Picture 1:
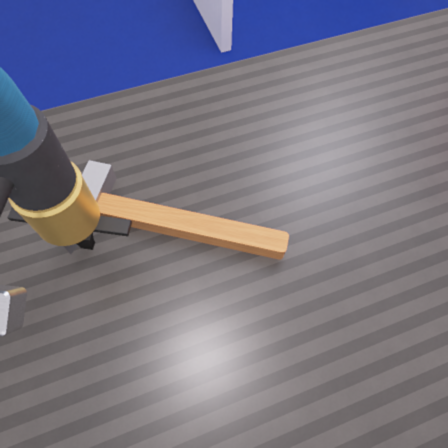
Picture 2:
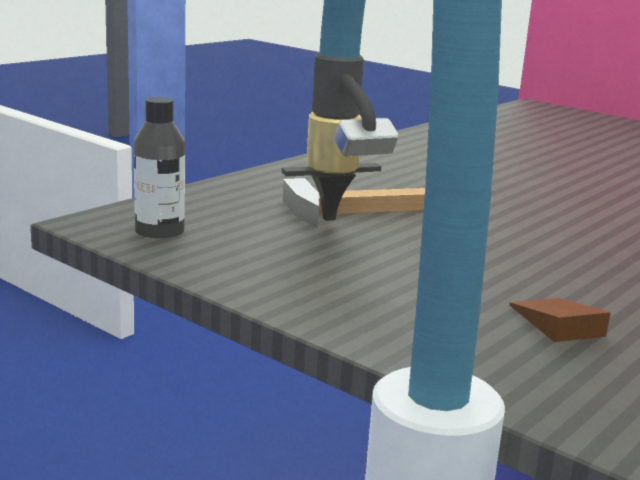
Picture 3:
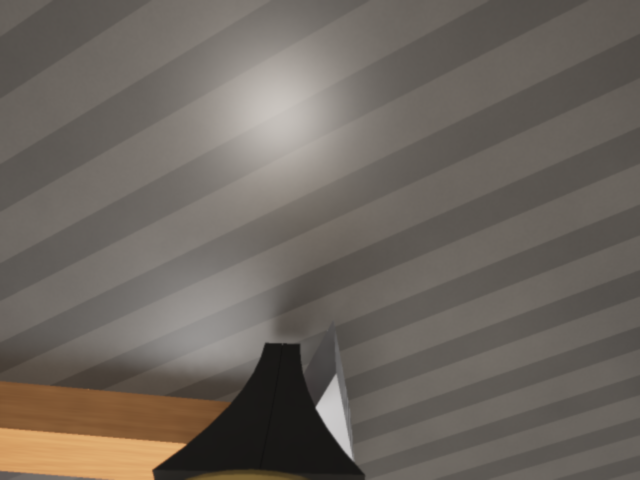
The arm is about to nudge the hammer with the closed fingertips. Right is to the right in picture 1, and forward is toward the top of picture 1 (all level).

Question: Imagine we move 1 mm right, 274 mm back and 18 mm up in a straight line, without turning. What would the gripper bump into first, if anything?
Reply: Nothing
